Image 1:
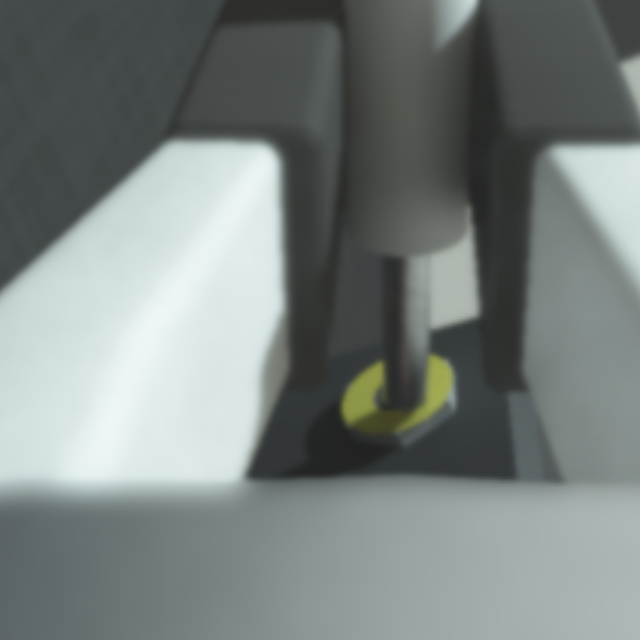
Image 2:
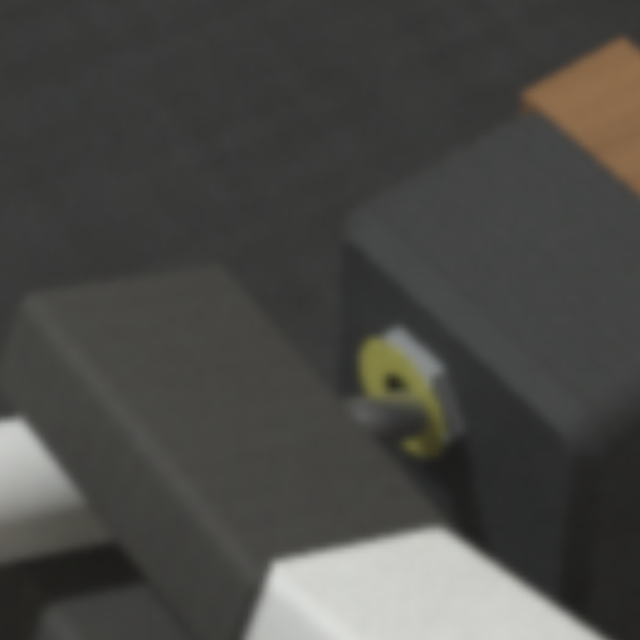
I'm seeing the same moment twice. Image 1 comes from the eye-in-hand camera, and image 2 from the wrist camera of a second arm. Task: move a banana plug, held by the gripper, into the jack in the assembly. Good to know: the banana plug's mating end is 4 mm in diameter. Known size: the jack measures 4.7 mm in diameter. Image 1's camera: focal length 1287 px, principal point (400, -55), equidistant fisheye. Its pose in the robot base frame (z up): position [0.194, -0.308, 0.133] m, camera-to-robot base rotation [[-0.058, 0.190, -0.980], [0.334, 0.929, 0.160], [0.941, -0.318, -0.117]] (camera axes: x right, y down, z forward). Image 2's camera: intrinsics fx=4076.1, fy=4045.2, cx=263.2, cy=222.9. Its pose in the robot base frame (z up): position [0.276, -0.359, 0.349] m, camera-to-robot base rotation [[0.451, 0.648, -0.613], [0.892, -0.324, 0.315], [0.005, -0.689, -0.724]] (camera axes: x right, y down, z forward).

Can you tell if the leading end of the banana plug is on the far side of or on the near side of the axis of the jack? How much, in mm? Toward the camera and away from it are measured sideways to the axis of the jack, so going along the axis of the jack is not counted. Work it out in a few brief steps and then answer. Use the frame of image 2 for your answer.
Image 2: tip at (417, 413), jack at (402, 398)
Image 1: tip at (405, 403), jack at (397, 392)
Let g be the gap along the axis, d the offset away from image 2's camera, and s the offset downward in image 2
s ≈ 1.6 mm
In image 2 it looks -0.4 mm out along the axis: 0.9 g + 0.43 d = -0.4
In image 1 it looks 0.2 mm across the axis (right is positive): -0.65 d - 0.76 s = 0.2
Solving: g = 0.6 mm, d = -2.2 mm
Final answer: near side, 2.2 mm
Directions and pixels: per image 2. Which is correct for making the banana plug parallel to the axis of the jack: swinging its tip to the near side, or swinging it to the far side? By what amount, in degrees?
near side, 14°
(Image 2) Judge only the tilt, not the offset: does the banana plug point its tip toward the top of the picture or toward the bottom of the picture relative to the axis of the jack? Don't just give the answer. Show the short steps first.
Tip at (417, 413)
30 mm back along its center line: (103, 472)
If it were straight, that would be at (107, 596)
The difference has a component of 107.9 px toward the top of the picture
At about 13.39 px/mm, that's 107.9 / 13.39 = 8.1 mm
Its back end leans asin(8.1 / 30) = 16° that way, so its tip points toward the bottom of the picture
Final answer: down
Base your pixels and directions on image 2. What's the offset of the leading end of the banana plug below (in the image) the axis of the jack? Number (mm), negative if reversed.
+1.6
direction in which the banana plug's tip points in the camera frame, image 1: [-0.01, 0.96, 0.27]
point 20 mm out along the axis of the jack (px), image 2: (200, 517)
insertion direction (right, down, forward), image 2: [0.79, -0.44, 0.43]
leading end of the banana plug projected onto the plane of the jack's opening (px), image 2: (423, 409)
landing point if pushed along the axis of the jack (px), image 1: (407, 408)
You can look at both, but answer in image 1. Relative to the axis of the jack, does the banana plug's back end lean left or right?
right
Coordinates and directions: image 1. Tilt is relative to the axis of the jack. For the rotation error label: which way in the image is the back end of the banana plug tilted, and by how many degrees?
Right, 21°
